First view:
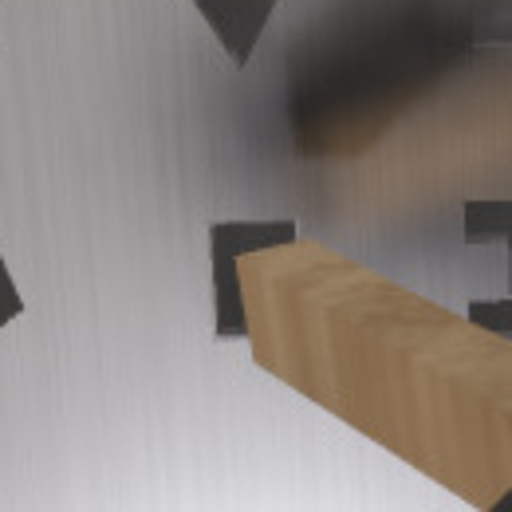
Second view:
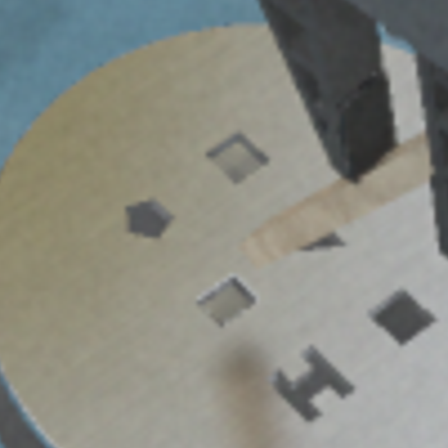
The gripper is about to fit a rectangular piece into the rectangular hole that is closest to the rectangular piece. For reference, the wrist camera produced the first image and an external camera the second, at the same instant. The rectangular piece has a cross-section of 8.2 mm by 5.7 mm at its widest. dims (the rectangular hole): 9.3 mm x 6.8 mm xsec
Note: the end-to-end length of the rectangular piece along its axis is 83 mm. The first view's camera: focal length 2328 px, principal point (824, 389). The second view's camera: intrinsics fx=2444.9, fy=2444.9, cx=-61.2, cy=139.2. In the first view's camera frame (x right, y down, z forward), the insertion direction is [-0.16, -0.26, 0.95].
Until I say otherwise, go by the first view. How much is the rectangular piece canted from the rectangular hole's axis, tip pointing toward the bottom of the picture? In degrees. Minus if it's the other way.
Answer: -2

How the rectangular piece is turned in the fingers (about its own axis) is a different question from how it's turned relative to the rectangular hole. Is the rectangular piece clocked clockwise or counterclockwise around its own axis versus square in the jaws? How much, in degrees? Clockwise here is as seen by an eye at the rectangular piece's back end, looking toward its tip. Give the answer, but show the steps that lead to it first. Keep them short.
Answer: Across its tip, its midline runs from (271, 246) to (289, 352)
Square in the fingers, that would run from (275, 245) to (284, 353)
So it's rolled about 5° counterclockwise
=> Counterclockwise, 5°

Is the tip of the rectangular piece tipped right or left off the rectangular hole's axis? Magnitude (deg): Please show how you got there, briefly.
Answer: Tip at (280, 300)
30 mm back along its center line: (458, 403)
If it were straight, that would be at (247, 412)
The difference has a component of 208.6 px right
At about 16.5 px/mm, that's 208.6 / 16.5 = 12.6 mm
Its back end leans asin(12.6 / 30) = 25° that way, so its tip points left
=> Left, 25°

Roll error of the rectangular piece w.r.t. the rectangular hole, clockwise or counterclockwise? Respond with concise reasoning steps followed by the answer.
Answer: Across its tip, its midline runs from (271, 246) to (289, 352)
Matched to the rectangular hole, that would run from (276, 245) to (283, 353)
So it's rolled about 6° counterclockwise
=> Counterclockwise

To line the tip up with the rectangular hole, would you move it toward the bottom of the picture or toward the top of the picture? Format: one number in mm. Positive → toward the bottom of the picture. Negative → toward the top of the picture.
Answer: 3.1

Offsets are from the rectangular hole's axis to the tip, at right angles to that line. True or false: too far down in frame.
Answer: False
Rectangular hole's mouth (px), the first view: (255, 281)
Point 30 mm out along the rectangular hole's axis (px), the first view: (222, 375)
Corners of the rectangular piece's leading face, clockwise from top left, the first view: (233, 255), (307, 237), (324, 343), (252, 362)
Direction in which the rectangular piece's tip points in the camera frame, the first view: [-0.56, -0.25, 0.79]
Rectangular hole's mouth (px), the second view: (227, 299)
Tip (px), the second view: (262, 244)
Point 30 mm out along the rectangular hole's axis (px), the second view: (242, 212)
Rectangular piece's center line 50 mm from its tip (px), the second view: (370, 186)
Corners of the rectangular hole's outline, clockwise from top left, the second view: (197, 300), (234, 274), (258, 298), (221, 324)
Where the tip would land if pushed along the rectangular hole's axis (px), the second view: (252, 303)
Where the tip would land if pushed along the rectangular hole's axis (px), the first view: (296, 242)

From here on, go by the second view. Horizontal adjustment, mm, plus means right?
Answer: -4.6 mm

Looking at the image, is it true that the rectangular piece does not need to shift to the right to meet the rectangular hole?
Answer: Yes

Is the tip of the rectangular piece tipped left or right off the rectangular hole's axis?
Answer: Left
